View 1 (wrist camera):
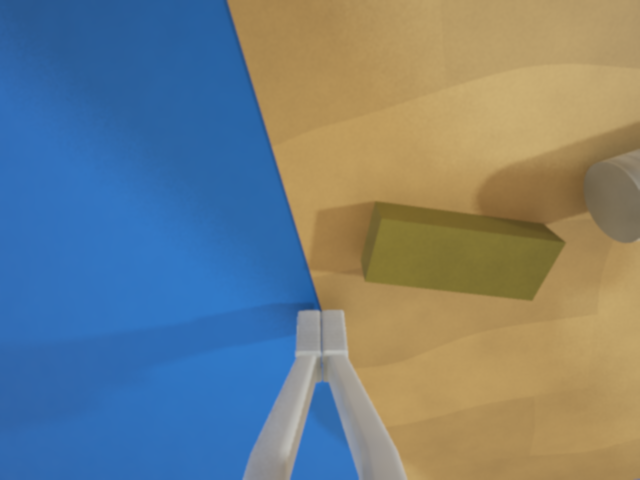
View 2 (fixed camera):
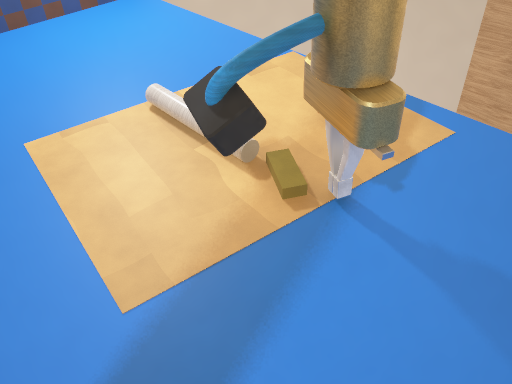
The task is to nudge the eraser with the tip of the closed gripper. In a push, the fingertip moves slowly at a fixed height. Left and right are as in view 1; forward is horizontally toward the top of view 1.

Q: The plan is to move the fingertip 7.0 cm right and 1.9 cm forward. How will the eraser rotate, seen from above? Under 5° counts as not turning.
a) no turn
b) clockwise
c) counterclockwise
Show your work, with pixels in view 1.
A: The push goes from (321, 324) to (518, 282).
In view 1, it goes mostly right.
The center of mass is at (455, 252).
The push's line passes below the center of mass.
Pushing right, below the center of mass, turns it counterclockwise.
Answer: c

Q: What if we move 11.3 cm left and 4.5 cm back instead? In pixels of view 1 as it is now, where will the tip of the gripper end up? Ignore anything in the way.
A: (64, 403)
